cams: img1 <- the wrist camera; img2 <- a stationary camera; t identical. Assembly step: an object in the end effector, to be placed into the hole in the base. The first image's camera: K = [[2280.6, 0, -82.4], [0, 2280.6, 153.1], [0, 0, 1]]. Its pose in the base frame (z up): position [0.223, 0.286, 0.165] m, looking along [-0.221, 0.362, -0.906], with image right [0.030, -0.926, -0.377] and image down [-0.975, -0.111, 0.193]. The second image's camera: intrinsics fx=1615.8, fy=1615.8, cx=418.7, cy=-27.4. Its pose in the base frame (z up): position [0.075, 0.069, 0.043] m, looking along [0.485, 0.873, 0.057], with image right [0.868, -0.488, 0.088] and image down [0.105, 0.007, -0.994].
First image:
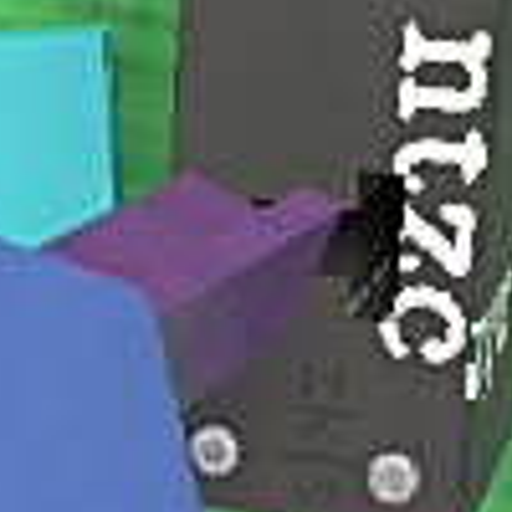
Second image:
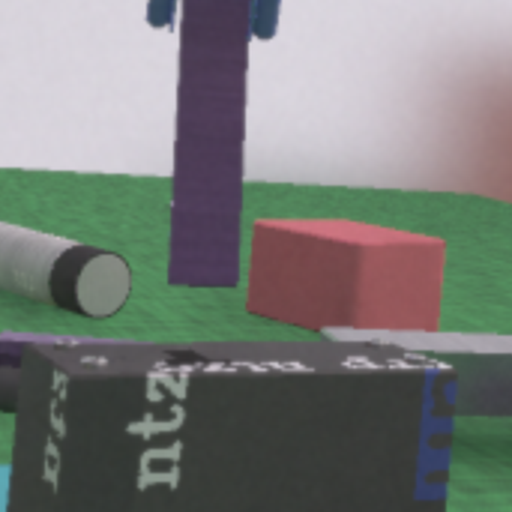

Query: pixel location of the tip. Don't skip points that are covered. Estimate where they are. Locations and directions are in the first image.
x=247, y=234
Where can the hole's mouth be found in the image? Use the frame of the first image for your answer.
x=324, y=241
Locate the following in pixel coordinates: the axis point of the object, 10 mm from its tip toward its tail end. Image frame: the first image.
x=196, y=264
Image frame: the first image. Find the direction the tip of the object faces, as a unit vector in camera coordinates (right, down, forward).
[0.49, -0.18, 0.85]
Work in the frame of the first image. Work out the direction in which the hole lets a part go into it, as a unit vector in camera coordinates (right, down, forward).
[0.38, -0.19, 0.91]
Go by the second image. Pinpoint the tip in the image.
x=201, y=285
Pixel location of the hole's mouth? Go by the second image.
x=188, y=356
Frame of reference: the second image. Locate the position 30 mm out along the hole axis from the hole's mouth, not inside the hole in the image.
x=206, y=174
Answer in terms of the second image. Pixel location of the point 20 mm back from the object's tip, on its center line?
x=207, y=165
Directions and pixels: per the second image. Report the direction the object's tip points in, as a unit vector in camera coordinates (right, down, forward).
[-0.03, 0.99, -0.16]
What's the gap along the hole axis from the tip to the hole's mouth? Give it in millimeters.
11.1 mm
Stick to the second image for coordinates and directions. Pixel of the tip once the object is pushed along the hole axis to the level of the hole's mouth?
x=195, y=352
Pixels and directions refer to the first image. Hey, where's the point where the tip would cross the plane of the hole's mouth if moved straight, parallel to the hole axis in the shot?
x=281, y=203
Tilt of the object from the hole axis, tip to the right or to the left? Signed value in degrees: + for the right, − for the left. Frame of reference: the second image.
3
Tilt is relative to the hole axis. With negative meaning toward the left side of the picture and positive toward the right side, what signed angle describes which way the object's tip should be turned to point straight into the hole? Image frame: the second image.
-3°
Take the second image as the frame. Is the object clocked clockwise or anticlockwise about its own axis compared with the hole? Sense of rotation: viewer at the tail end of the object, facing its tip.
clockwise
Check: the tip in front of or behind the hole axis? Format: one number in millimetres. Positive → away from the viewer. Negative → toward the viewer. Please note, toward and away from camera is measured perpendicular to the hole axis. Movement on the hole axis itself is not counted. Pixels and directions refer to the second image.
4.4
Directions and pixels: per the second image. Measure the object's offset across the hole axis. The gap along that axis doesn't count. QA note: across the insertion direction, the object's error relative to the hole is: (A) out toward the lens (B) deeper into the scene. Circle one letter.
B
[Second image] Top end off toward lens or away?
away
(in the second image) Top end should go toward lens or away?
toward
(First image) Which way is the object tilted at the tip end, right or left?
Right
